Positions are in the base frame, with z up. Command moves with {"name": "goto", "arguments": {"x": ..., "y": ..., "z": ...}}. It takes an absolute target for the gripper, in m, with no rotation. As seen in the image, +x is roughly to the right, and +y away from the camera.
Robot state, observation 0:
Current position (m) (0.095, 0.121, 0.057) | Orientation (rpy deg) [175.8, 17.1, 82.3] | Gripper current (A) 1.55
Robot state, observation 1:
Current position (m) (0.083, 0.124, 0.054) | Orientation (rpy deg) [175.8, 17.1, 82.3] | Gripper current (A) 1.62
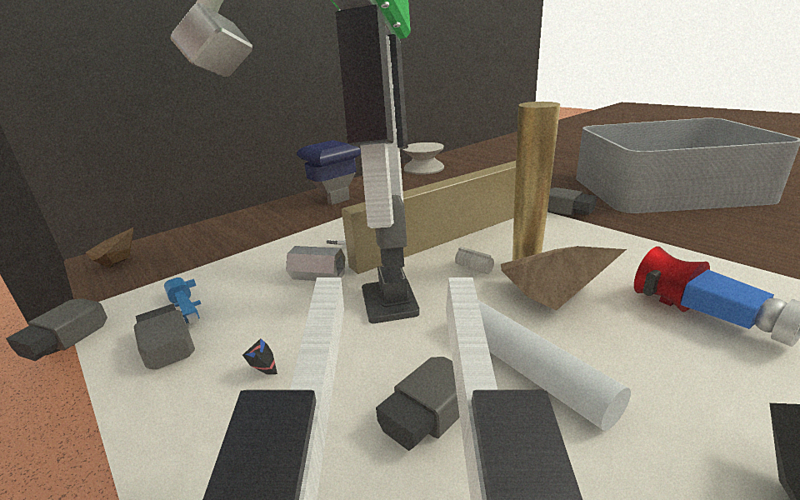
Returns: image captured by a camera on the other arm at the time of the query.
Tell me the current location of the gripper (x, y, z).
(0.083, 0.124, 0.054)
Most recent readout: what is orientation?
[175.8, 17.1, 82.3]
